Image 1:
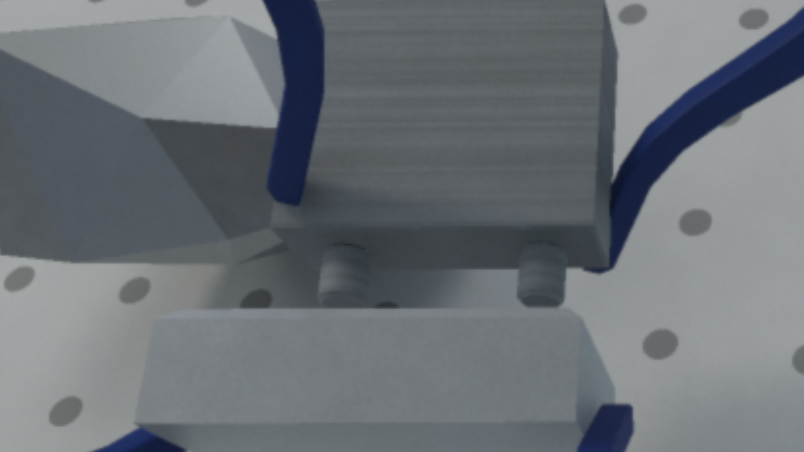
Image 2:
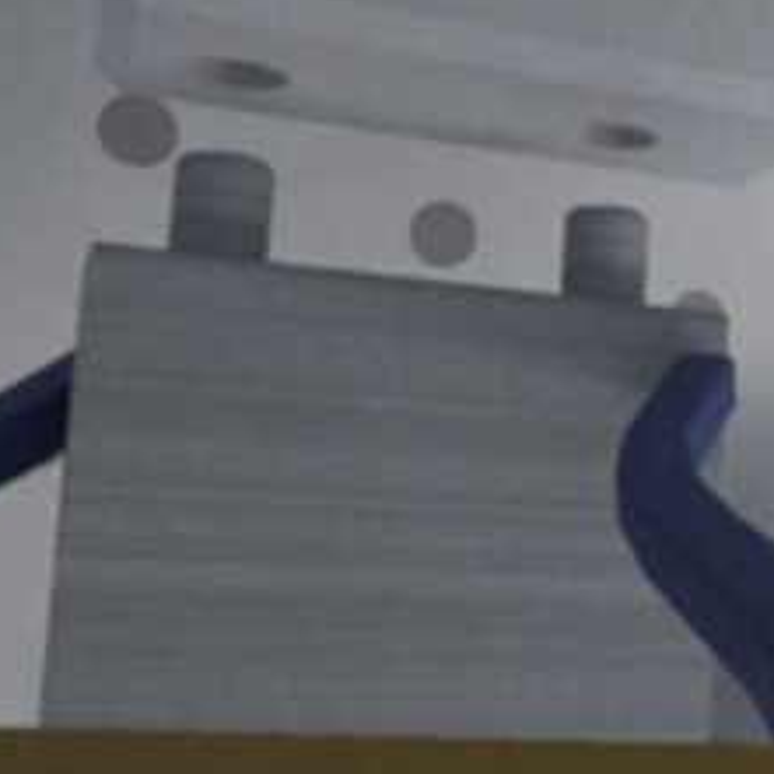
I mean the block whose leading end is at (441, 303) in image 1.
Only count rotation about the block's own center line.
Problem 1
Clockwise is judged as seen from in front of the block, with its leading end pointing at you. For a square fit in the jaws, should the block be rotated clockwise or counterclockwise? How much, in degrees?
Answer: Clockwise, 30.4°
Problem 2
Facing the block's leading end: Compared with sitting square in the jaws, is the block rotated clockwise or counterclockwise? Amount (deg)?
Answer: Counterclockwise, 30.4°
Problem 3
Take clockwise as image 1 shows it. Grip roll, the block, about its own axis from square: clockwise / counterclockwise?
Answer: Counterclockwise
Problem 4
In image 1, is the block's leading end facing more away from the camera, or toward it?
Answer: Toward
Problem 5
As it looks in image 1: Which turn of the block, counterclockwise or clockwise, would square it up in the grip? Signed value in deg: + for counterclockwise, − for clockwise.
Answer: -30.4
